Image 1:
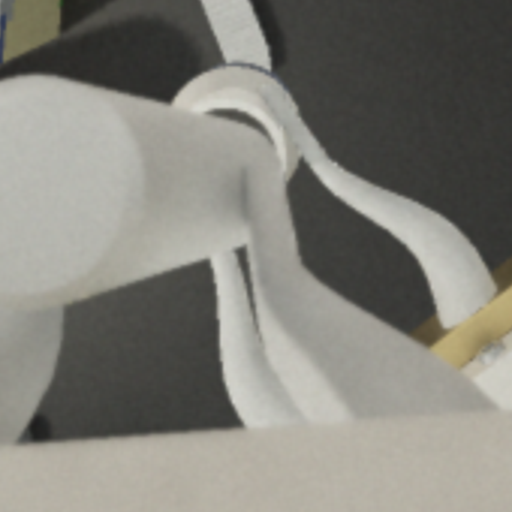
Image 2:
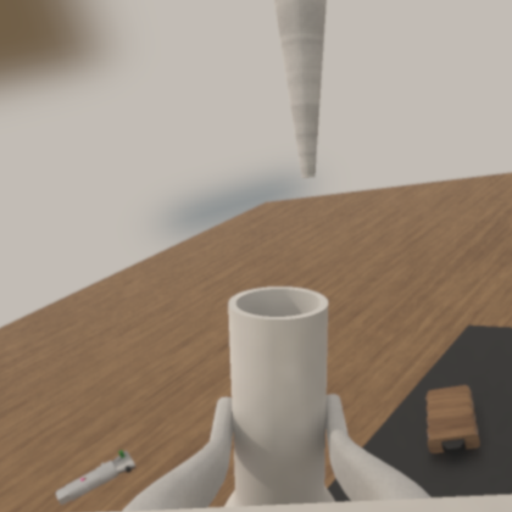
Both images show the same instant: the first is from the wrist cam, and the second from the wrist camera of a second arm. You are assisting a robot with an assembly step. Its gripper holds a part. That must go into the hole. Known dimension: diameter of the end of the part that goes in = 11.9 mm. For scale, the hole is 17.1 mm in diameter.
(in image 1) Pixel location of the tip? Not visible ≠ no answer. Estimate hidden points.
[271, 182]

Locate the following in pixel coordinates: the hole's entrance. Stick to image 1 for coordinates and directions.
[224, 160]

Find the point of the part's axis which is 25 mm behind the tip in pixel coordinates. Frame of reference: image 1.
[246, 183]

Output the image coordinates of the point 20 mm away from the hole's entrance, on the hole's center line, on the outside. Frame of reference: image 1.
[220, 172]

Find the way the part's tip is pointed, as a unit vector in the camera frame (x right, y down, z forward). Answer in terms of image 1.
[0.10, 0.19, 0.98]

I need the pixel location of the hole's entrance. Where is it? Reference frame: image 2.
[278, 301]

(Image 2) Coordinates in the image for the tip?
[308, 177]

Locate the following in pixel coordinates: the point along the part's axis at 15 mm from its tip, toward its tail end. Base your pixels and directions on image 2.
[304, 90]

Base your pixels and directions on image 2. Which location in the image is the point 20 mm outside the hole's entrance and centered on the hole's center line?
[277, 202]

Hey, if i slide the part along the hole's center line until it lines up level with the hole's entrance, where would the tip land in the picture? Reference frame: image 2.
[307, 310]

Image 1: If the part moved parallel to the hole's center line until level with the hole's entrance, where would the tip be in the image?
[271, 166]

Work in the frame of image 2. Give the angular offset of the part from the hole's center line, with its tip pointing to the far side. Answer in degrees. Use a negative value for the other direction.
-9

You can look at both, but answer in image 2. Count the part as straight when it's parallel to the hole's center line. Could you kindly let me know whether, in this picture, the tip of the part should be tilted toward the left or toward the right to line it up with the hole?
The tip should be tilted toward the left.

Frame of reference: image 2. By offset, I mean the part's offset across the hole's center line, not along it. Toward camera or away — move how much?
4.9 mm away from the camera.

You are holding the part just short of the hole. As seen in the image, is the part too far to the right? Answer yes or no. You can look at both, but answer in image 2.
Yes

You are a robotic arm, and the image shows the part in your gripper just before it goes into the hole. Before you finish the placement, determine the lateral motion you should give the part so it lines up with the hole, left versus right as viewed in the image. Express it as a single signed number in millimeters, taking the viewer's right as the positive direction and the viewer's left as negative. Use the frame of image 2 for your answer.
-5.7 mm
